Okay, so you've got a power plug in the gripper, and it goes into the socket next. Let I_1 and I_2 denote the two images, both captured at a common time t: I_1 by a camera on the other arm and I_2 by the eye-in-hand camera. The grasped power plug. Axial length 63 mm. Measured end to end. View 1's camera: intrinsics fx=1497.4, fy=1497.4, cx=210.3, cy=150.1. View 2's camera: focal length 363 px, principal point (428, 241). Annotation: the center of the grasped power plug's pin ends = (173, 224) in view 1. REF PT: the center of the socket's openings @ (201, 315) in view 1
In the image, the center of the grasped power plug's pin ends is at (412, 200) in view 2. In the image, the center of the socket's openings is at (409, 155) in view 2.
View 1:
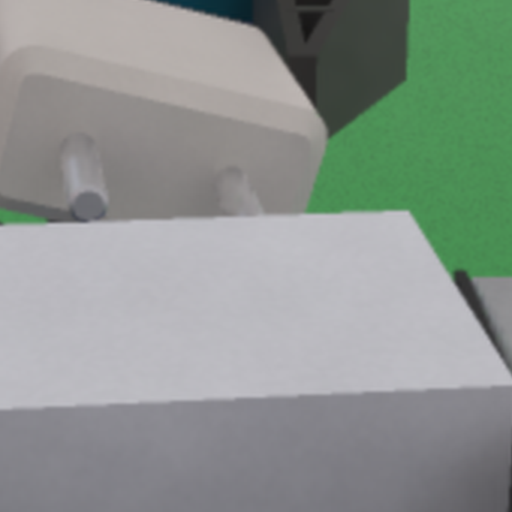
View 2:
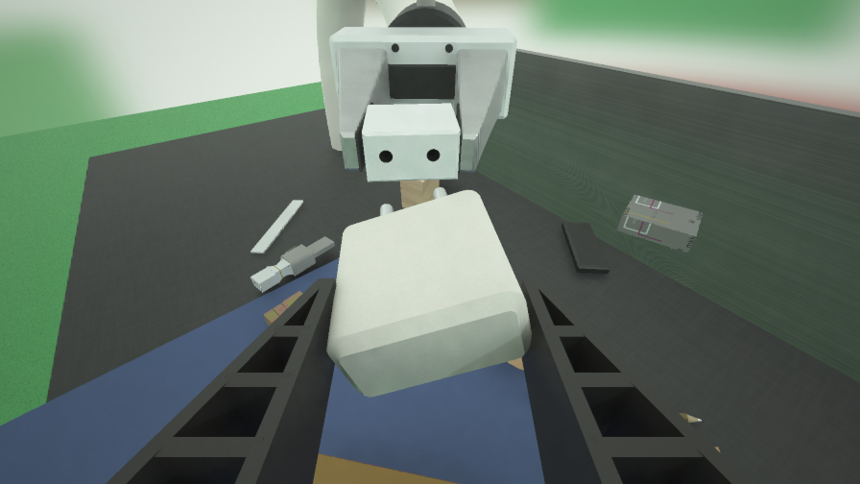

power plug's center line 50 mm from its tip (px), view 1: (130, 88)
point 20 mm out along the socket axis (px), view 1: (183, 233)
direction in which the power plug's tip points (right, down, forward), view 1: [0.14, 0.33, -0.93]
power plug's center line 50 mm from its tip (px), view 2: (428, 309)
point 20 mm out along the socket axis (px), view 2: (410, 179)
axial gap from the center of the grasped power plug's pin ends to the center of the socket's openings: 2.96 cm
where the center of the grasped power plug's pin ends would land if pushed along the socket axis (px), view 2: (410, 162)
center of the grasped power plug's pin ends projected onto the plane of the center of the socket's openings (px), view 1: (198, 343)
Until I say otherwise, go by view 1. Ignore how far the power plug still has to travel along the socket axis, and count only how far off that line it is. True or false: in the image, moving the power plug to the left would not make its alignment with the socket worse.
False
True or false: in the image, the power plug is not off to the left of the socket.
False
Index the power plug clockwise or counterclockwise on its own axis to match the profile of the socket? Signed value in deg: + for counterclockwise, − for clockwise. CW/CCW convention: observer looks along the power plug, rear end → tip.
-16.0
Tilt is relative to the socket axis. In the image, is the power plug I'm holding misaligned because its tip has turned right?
Yes
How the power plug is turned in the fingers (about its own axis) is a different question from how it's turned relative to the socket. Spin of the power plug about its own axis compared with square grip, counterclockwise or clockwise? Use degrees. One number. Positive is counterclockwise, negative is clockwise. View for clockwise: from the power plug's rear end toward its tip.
16.1
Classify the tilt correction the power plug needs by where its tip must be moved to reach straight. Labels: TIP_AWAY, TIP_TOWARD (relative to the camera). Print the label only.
TIP_TOWARD
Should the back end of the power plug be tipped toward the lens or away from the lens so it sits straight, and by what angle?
Away from the lens, 1.5°
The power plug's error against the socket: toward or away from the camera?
Away
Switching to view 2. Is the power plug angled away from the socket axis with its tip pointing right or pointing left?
left
